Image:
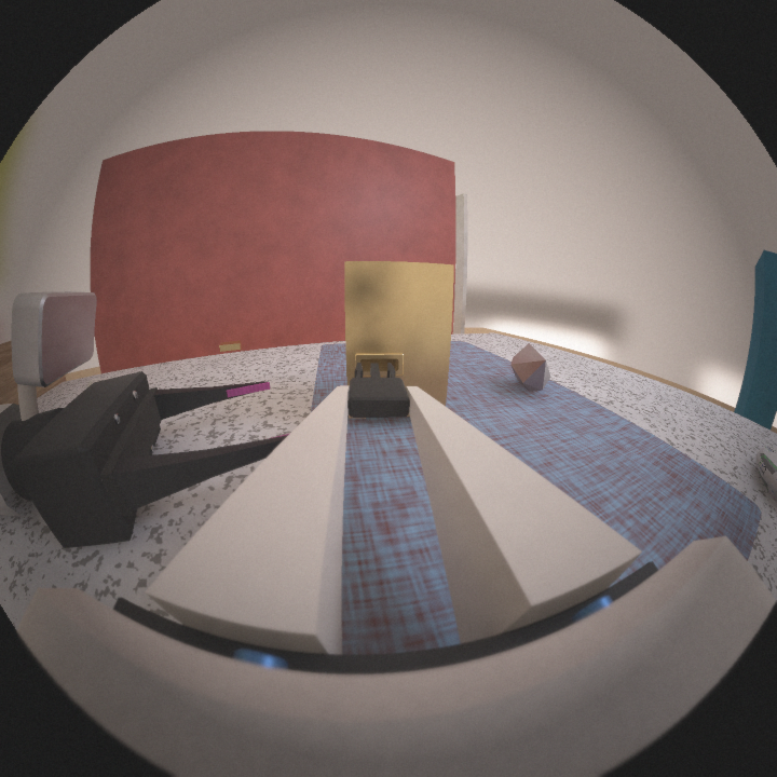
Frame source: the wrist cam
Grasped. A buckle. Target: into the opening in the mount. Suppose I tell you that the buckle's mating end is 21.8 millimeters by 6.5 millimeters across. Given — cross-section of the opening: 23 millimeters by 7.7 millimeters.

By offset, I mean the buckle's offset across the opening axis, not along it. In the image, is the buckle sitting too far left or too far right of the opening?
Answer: Left

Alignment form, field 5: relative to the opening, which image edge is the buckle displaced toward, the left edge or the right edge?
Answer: Left edge

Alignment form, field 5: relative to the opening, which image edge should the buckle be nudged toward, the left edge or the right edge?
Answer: Right edge

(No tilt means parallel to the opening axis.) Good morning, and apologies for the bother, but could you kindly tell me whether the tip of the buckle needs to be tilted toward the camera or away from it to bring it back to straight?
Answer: Away

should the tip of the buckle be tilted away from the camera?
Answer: yes
